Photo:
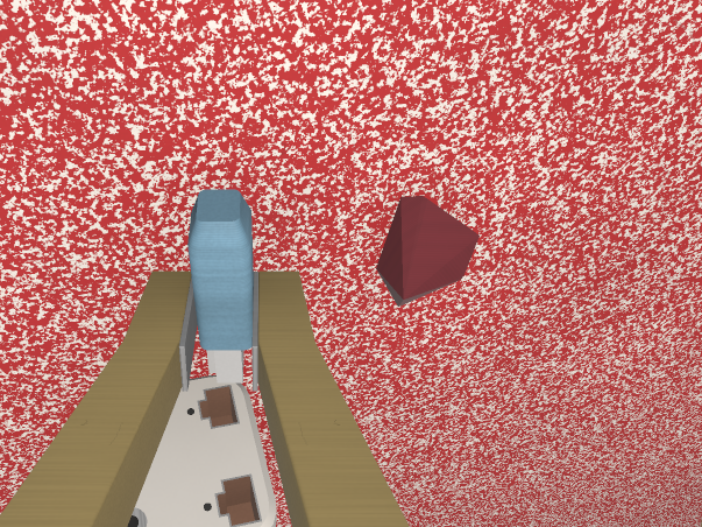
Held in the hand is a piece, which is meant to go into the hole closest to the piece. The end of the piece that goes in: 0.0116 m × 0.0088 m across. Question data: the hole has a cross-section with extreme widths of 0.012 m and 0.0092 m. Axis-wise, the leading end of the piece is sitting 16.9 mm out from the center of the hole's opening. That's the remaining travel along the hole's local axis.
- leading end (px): [230, 365]
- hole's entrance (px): [221, 406]
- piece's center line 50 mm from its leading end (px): [219, 215]
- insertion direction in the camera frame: [0.00, 0.66, 0.75]
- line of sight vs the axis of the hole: 33°
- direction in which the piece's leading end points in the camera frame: [0.01, 0.69, 0.72]
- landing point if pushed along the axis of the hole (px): [233, 401]
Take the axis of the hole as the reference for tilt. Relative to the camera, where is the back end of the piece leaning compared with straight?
Away from the camera
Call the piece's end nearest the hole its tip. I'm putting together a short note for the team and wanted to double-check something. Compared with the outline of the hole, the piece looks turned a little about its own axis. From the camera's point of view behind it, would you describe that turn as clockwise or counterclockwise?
Clockwise
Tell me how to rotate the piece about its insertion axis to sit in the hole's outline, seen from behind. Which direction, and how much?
Counterclockwise, 12 degrees
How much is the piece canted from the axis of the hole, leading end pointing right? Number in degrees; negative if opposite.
0
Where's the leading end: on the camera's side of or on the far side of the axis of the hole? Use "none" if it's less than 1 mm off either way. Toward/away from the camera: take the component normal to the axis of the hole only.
far side
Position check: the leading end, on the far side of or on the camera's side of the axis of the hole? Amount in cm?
far side, 0.13 cm
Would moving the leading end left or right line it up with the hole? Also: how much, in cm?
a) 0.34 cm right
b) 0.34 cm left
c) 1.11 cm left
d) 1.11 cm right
b
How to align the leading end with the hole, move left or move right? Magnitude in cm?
left, 0.34 cm
